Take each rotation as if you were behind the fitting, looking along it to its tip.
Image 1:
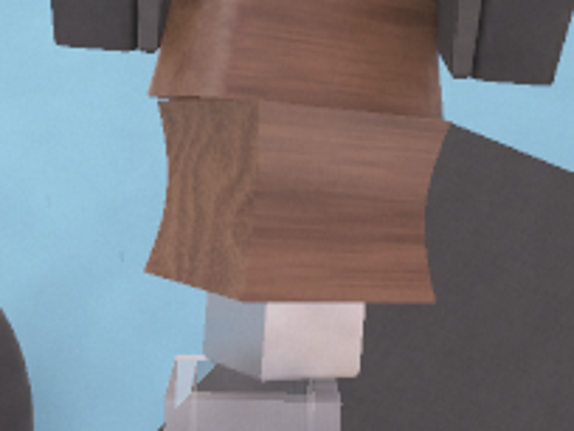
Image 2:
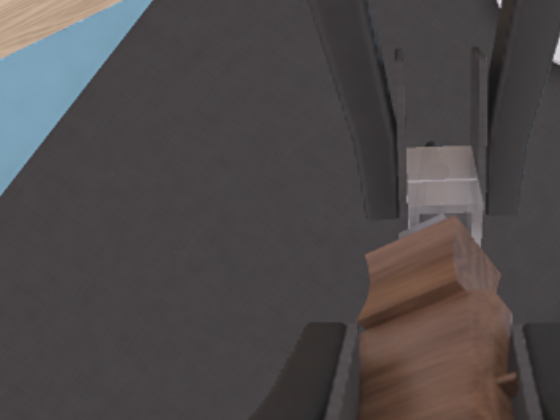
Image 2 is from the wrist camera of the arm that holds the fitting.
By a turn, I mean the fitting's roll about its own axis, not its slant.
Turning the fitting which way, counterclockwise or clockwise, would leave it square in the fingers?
clockwise

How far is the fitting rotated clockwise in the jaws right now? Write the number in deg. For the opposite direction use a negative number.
-31
